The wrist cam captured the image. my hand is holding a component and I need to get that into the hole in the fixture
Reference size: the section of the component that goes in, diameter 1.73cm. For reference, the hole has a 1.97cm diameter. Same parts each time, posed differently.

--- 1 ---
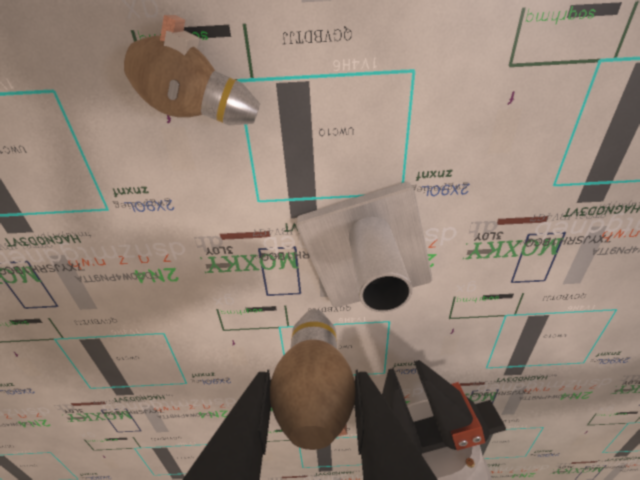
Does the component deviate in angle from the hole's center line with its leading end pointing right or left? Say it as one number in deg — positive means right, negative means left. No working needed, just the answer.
1.3
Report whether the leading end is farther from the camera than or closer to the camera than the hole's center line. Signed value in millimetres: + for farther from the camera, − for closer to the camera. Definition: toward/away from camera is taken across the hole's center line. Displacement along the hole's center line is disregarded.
1
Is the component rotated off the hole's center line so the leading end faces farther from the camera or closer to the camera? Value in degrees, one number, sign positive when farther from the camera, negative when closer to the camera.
2.6
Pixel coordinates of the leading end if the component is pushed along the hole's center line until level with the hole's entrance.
(314, 305)
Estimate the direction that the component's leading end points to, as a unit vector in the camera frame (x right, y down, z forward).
[0.00, -0.52, 0.85]

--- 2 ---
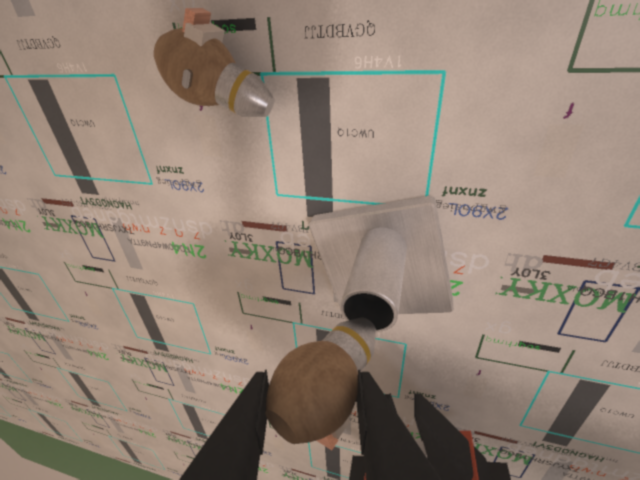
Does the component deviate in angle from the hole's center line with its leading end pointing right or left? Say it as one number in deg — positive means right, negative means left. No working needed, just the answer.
21.6
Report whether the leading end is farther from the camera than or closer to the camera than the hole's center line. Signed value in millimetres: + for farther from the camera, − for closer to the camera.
6
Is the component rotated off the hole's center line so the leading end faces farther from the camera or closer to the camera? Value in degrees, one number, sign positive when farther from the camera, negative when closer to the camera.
-2.1
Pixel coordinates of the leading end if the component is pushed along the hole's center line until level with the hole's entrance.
(367, 323)
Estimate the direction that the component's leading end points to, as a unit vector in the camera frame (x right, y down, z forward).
[0.61, -0.45, 0.65]

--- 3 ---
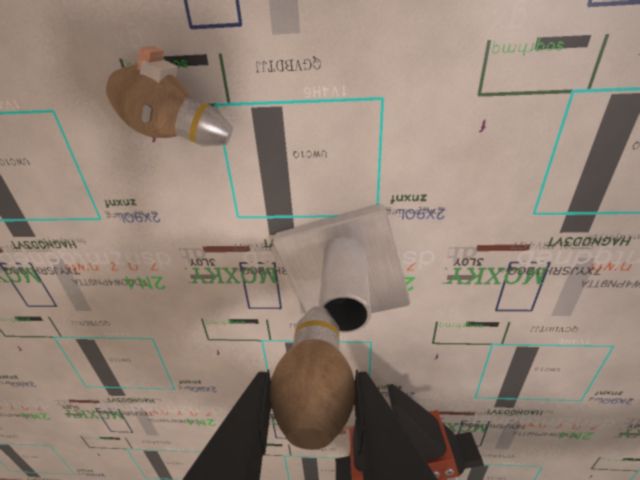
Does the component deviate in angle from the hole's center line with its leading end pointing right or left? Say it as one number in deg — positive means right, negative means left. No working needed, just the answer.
-0.5
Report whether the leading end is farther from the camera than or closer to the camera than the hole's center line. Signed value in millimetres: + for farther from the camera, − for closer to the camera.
-4
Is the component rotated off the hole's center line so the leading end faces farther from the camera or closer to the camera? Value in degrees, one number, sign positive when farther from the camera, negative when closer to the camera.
-2.9
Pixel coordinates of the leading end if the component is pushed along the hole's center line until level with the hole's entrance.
(319, 306)
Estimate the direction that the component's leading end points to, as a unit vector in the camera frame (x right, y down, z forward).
[0.05, -0.57, 0.82]

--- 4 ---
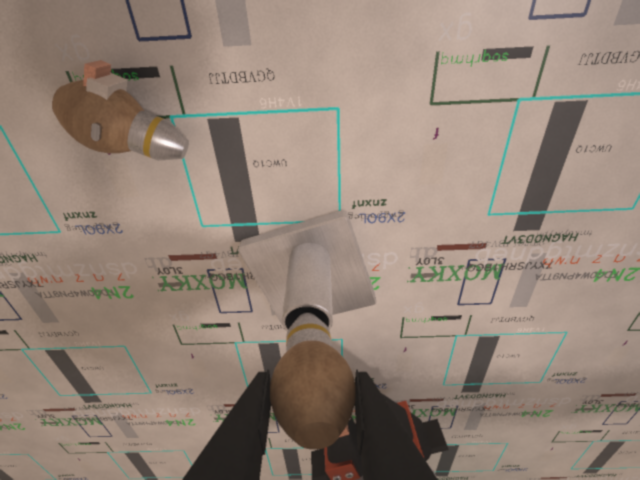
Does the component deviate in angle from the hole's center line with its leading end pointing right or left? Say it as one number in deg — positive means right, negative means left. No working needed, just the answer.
-4.9
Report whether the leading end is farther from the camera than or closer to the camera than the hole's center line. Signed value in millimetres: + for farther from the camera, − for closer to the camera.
-7
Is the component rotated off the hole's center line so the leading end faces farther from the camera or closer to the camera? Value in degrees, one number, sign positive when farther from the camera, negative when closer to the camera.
6.5
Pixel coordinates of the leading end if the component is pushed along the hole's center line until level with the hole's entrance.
(307, 311)
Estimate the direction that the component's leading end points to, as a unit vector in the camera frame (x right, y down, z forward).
[-0.09, -0.46, 0.88]

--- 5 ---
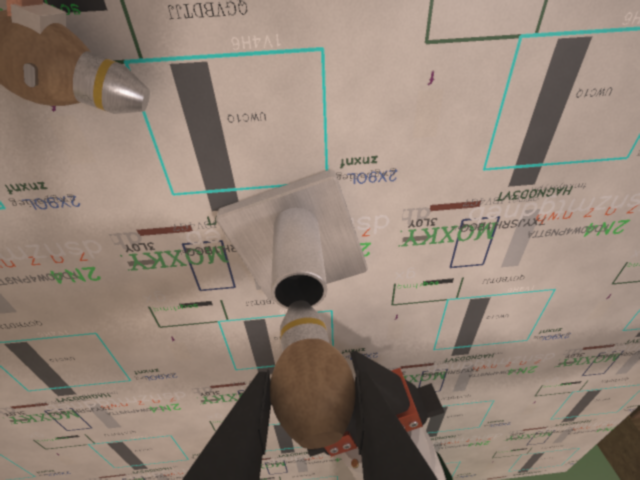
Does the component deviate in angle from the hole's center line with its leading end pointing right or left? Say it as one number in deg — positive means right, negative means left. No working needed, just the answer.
-5.5
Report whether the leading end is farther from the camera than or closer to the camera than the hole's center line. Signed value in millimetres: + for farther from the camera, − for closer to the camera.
5
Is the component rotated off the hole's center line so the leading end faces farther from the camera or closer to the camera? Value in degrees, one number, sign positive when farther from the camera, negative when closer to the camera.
-4.3
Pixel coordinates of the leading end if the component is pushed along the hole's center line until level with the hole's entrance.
(298, 301)
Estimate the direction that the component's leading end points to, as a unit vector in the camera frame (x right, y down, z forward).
[-0.18, -0.66, 0.73]

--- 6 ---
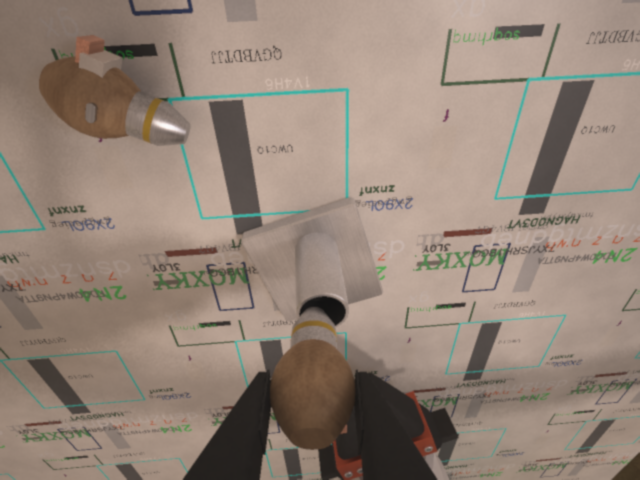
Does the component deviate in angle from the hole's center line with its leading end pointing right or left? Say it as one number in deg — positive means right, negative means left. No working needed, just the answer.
3.8
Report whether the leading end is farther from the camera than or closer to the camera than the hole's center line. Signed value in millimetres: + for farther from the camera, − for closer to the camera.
-2
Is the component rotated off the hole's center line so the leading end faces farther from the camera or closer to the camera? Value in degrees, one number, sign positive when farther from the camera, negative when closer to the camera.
0.3
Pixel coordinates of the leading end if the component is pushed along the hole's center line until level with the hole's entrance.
(313, 310)
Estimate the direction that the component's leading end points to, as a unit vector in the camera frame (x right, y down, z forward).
[0.00, -0.56, 0.83]

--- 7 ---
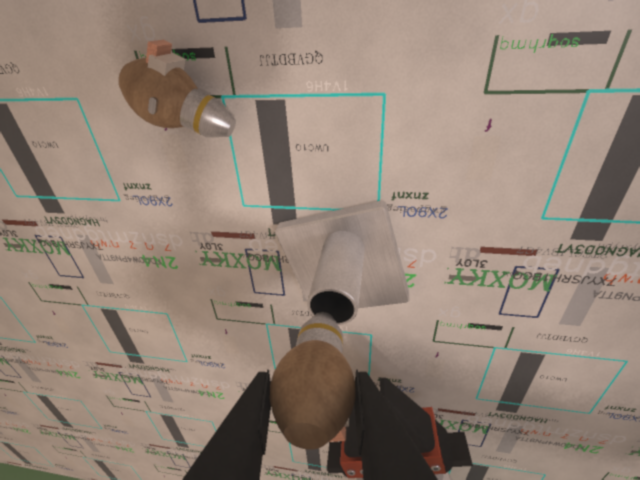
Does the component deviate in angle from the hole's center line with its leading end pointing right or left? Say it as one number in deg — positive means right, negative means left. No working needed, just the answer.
-2.6
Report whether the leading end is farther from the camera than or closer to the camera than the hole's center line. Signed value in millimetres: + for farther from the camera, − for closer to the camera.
-1
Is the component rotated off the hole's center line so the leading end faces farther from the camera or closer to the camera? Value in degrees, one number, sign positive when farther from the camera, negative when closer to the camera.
5.7
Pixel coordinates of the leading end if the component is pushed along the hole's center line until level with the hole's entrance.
(326, 304)
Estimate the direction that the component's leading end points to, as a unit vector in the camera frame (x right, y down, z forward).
[0.11, -0.48, 0.87]

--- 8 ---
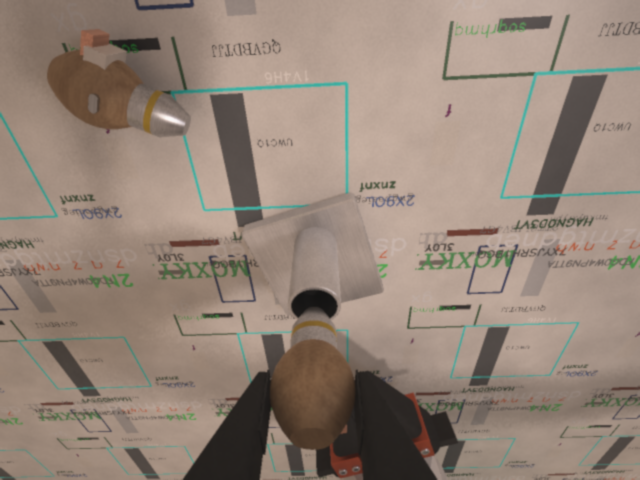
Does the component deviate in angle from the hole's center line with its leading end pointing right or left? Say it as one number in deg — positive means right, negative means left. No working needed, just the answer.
0.0
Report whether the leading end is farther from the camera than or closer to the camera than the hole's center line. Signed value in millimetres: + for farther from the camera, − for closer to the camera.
0
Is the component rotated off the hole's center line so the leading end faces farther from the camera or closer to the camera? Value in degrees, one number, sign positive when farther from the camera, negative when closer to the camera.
0.0
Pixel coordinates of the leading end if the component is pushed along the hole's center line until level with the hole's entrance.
(314, 306)
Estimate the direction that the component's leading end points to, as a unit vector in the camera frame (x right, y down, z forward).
[0.00, -0.56, 0.83]
